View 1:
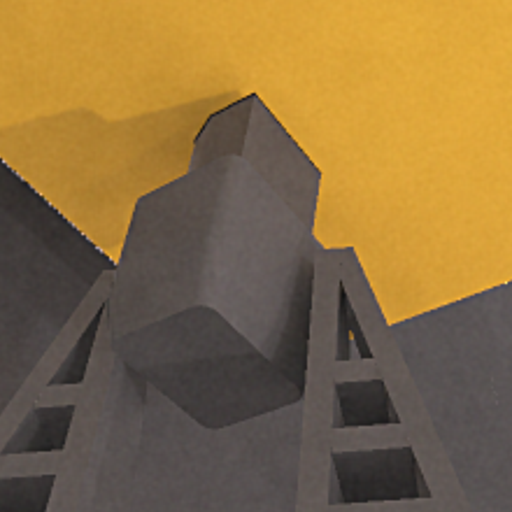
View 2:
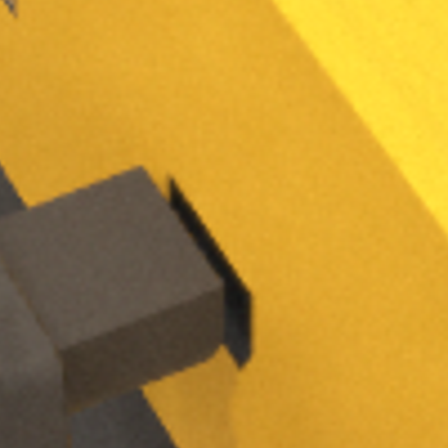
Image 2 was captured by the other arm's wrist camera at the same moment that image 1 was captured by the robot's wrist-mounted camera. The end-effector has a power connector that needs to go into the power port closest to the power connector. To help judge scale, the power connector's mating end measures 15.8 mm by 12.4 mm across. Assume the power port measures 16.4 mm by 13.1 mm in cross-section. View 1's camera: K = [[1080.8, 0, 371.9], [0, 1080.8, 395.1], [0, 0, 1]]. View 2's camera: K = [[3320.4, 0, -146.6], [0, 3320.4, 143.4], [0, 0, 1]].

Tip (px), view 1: (253, 152)
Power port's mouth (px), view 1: (252, 152)
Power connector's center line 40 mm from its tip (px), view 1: (208, 370)
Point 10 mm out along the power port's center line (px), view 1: (242, 199)
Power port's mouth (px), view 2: (210, 280)
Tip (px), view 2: (185, 270)
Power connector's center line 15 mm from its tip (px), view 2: (30, 330)
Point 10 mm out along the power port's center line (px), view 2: (108, 320)
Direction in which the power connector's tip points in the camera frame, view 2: [0.92, -0.34, 0.20]
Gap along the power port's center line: 1.9 mm
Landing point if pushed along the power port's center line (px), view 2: (205, 262)
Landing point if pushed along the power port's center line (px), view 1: (255, 143)
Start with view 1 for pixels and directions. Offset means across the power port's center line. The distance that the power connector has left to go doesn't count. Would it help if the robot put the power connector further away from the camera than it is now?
Yes
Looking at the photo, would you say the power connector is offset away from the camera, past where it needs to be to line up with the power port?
No
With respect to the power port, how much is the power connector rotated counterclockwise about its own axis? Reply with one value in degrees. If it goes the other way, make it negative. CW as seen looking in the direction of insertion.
0
